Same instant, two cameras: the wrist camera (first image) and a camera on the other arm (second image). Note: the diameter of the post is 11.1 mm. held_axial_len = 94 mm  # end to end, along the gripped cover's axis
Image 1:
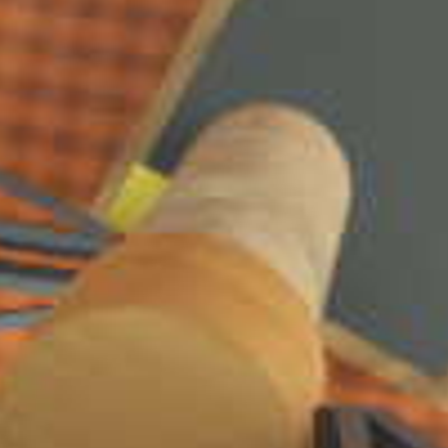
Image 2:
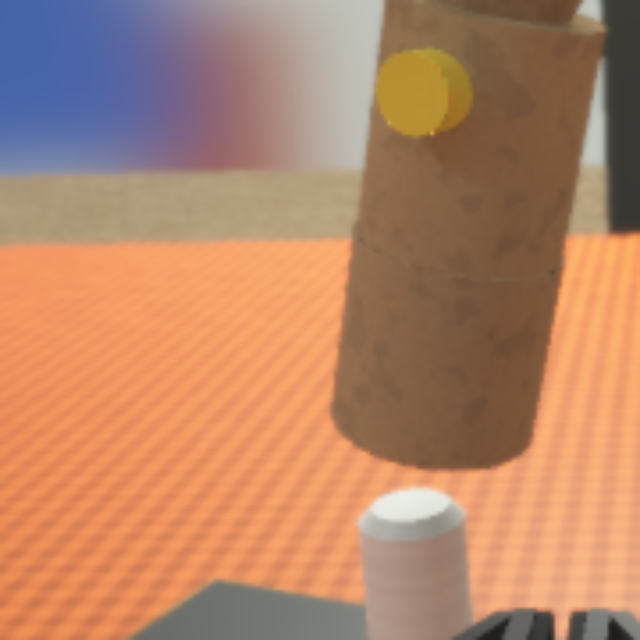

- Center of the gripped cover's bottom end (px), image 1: x=266, y=186
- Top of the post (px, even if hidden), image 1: x=266, y=164
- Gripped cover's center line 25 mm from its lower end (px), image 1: x=245, y=232
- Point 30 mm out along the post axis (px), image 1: x=270, y=159
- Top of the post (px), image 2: x=410, y=504
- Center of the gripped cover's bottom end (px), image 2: x=432, y=424
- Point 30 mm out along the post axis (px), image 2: x=386, y=219
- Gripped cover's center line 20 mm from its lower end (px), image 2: x=461, y=239
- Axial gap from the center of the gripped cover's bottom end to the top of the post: 8.7 mm
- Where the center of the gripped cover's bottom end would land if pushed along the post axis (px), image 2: x=438, y=503
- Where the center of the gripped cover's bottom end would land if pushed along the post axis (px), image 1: x=265, y=186
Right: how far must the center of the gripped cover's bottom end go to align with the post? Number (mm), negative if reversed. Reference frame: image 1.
0.2
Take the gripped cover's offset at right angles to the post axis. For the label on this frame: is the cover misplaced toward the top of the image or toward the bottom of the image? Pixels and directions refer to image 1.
Bottom
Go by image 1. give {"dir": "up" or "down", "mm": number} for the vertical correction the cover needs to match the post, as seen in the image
{"dir": "up", "mm": 2.9}
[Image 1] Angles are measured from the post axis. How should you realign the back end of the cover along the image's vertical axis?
Tilt it up
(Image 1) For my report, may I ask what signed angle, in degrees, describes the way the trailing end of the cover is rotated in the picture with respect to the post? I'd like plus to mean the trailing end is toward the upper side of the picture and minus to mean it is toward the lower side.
-12.0°
